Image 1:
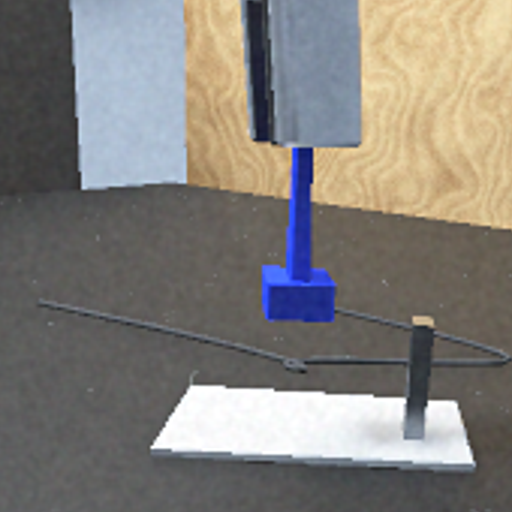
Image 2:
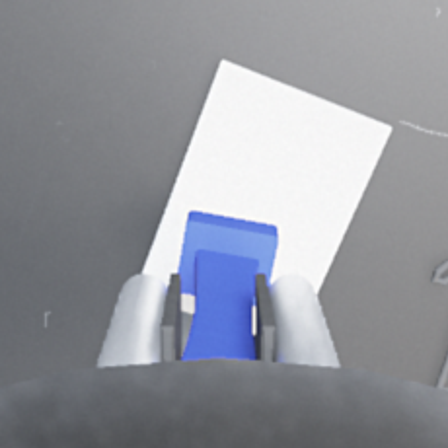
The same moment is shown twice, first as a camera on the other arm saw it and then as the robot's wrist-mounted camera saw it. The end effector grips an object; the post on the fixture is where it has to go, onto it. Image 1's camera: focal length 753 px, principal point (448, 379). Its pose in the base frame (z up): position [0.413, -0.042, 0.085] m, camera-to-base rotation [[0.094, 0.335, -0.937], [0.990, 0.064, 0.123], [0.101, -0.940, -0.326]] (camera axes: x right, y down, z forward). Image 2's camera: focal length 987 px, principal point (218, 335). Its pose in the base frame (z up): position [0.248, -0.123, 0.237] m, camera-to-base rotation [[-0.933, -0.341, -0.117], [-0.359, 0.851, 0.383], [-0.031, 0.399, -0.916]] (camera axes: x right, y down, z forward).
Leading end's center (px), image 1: (296, 311)
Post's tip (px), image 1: (423, 320)
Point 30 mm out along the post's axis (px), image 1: (434, 202)
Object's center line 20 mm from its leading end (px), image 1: (299, 230)
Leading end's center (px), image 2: (227, 251)
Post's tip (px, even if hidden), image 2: (183, 377)
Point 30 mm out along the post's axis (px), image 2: (174, 443)
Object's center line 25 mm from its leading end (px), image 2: (224, 293)
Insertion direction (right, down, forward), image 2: [0.03, -0.40, 0.92]
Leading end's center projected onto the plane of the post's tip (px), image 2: (227, 250)
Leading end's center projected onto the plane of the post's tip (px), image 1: (296, 313)

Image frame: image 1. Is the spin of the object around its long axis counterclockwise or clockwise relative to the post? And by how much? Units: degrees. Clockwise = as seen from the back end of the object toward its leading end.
11° counterclockwise

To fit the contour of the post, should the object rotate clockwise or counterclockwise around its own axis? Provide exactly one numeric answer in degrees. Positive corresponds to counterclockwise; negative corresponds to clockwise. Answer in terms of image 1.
-11

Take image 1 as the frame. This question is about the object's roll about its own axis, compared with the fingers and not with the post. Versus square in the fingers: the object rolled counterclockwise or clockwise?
Clockwise

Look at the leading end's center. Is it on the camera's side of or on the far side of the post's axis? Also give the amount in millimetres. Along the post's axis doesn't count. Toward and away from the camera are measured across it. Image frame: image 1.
1.8 mm to the camera's side

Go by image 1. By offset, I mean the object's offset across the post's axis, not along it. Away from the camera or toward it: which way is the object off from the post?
toward
